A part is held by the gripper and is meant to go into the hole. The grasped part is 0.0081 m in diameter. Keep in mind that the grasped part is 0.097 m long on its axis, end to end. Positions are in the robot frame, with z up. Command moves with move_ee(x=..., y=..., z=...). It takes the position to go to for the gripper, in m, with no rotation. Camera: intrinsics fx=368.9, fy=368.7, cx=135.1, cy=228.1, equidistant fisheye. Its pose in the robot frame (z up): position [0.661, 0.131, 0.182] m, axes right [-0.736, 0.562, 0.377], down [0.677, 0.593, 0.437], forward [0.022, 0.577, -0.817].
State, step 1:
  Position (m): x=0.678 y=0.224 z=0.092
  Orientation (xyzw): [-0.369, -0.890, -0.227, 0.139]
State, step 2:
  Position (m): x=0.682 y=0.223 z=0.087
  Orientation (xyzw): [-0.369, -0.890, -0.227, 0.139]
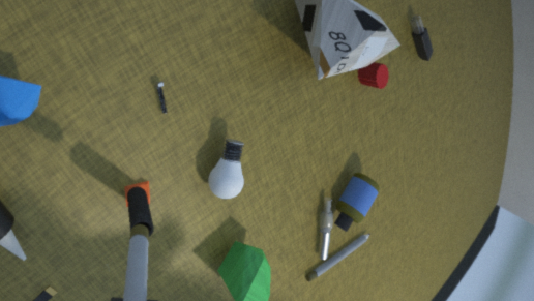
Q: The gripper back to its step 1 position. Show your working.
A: Now at x=0.682 y=0.223 z=0.087
Move by x=-0.004 y=0.001 z=0.005
x: 0.682 - 0.004 = 0.678
y: 0.223 + 0.001 = 0.224
z: 0.087 + 0.005 = 0.092
Final answer: move_ee(x=0.678, y=0.224, z=0.092)
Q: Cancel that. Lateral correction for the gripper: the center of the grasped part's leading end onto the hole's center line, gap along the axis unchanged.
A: move_ee(x=0.683, y=0.227, z=0.087)
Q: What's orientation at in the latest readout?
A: [-0.369, -0.890, -0.227, 0.139]
